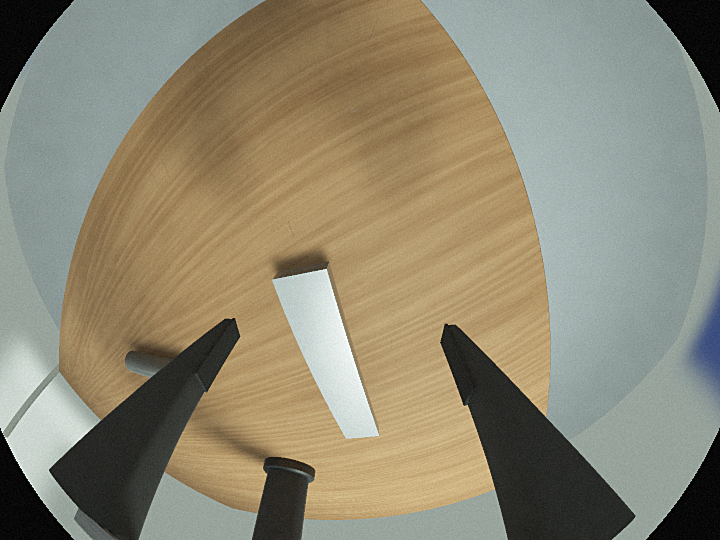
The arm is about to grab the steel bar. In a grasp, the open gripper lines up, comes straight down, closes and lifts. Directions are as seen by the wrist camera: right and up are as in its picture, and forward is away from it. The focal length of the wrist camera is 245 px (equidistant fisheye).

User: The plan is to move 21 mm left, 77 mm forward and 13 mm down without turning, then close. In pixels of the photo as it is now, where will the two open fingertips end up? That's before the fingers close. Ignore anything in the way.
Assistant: [261, 319] and [378, 324]

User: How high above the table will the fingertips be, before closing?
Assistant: 9 mm

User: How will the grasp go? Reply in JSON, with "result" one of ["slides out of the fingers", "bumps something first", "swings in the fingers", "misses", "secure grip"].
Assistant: {"result": "swings in the fingers"}

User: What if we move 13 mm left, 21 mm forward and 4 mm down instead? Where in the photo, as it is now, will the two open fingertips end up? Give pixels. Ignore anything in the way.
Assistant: [235, 324] and [403, 331]

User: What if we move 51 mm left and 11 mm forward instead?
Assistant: [173, 315] and [324, 329]

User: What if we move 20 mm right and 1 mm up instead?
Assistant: [277, 328] and [482, 328]

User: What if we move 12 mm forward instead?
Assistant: [249, 321] and [433, 326]
